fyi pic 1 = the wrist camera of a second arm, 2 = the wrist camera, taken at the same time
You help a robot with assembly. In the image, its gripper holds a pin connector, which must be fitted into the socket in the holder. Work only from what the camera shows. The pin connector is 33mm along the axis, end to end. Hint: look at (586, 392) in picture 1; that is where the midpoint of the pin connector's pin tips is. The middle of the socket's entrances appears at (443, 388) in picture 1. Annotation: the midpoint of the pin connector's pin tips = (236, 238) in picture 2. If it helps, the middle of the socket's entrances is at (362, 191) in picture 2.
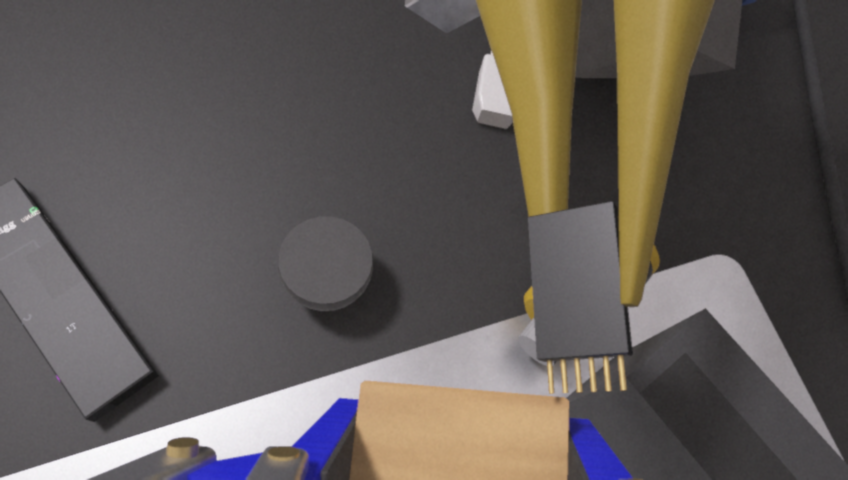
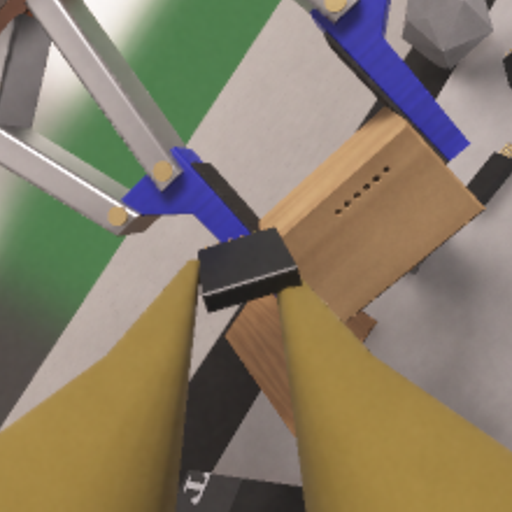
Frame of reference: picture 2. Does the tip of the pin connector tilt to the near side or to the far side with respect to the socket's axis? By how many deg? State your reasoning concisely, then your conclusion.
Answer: If it were straight, the pin connector would be seen about 18° from end-on
It's seen about 15° from end-on
Its rear end leans 18 - 15 = 3° to the near side, so its tip points to the far side
Final answer: 3° to the far side
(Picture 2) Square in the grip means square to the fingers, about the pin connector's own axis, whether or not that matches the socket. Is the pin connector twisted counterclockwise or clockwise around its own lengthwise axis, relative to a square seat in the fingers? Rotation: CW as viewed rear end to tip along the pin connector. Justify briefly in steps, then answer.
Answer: Across its tip, its midline runs from (205, 248) to (267, 229)
Square in the fingers, that would run from (204, 239) to (268, 238)
So it's rolled about 16° counterclockwise
Final answer: Counterclockwise
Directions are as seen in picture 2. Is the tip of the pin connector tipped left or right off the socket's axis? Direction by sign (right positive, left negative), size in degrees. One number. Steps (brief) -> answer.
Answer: Tip at (236, 238)
30 mm back along its center line: (250, 284)
If it were straight, that would be at (237, 295)
The difference has a component of 15.9 px right
At about 5.92 px/mm, that's 15.9 / 5.92 = 2.7 mm
Its rear end leans asin(2.7 / 30) = 5° that way, so its tip points left
Final answer: -5
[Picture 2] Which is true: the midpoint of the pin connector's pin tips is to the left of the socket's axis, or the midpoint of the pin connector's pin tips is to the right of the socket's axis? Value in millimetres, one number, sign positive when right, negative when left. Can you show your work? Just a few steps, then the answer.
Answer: Tip at (236, 238), socket at (362, 191)
Gap along the axis ≈ 0.8 mm
Pushed straight in, it lands at (236, 237)
Its miss has a component of 133.8 px left
Scale that way ≈ 4.92 px/mm
Offset = 133.8 / 4.92 = 27.2 mm
Final answer: -27.2
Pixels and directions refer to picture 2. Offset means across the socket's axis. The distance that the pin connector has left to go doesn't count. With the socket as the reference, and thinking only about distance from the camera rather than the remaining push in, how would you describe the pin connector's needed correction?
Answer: Closer to the camera
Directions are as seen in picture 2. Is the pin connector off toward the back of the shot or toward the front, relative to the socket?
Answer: Toward the back
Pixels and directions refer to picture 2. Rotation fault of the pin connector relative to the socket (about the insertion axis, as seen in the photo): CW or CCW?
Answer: CW
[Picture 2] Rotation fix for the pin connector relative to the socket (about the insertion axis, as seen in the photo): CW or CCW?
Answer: CCW
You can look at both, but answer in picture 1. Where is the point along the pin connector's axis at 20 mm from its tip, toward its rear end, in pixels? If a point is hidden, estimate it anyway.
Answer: (577, 279)
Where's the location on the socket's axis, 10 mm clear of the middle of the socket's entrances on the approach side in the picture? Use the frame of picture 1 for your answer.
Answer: (447, 336)
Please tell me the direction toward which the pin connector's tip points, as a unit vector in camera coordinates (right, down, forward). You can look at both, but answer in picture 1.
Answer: [0.01, 0.96, -0.29]
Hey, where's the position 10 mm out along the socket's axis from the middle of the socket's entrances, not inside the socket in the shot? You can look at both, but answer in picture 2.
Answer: (371, 205)
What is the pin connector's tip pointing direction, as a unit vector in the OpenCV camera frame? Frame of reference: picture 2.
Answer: [-0.01, -0.28, 0.96]
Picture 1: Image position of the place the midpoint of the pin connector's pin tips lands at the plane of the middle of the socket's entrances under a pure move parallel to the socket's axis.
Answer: (586, 396)
